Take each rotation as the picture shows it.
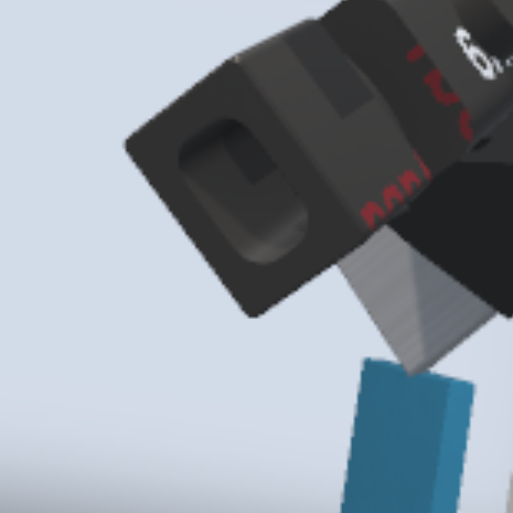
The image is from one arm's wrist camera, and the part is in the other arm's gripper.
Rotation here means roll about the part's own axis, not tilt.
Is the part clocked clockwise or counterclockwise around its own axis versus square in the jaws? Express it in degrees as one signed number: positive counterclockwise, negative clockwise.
-5
